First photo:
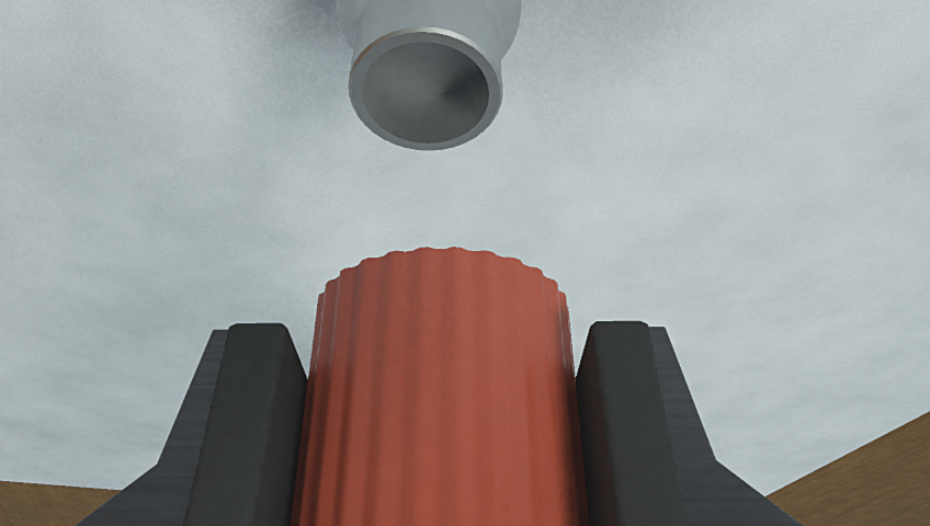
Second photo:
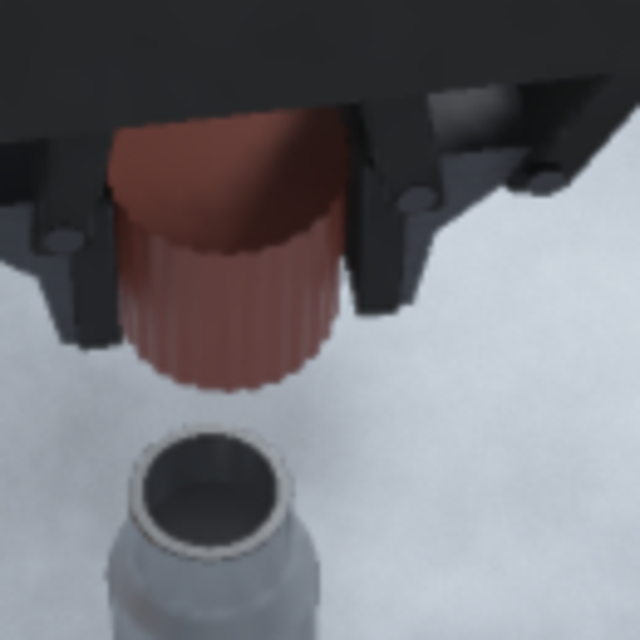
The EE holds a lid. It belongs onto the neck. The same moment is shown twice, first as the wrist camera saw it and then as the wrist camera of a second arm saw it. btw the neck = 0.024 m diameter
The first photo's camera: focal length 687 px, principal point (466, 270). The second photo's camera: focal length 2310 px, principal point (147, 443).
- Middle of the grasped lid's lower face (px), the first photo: (443, 315)
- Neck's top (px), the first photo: (425, 96)
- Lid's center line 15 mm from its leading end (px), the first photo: (442, 441)
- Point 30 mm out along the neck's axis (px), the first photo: (419, 247)
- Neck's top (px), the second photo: (210, 489)
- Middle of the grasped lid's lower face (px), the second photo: (227, 297)
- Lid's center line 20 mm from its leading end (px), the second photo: (226, 206)
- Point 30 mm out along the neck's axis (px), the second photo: (206, 366)
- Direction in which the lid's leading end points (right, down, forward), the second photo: [0.03, 0.50, 0.87]
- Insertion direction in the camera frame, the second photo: [0.04, 0.56, 0.82]
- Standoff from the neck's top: 41.7 mm
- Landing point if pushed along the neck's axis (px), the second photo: (230, 475)
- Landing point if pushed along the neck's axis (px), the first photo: (446, 86)
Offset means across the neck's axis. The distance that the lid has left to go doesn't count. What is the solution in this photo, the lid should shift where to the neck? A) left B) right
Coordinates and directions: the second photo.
A
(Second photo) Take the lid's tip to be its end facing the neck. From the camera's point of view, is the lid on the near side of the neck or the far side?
The far side.
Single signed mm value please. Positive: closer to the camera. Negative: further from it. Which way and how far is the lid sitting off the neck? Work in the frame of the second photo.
-2.3
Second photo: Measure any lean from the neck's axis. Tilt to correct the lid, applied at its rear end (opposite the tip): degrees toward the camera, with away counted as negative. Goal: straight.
-4°
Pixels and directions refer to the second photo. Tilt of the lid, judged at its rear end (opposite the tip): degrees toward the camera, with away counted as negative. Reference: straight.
4°
